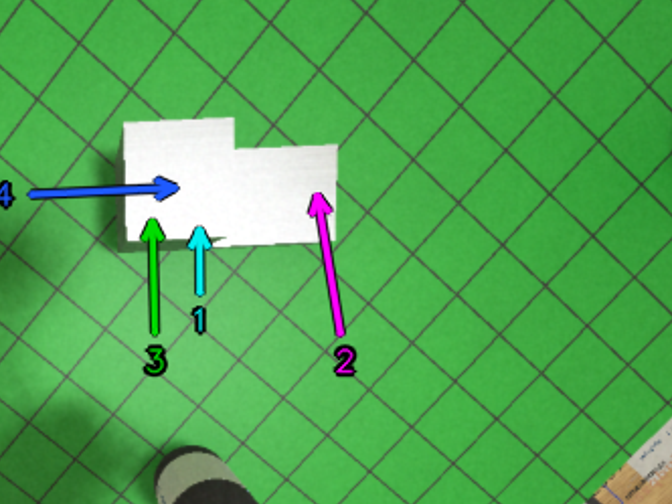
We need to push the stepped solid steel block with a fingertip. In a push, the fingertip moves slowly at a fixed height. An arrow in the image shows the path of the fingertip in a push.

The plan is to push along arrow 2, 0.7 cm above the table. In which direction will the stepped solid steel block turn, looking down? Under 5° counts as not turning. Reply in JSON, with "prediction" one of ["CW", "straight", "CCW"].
{"prediction": "CCW"}
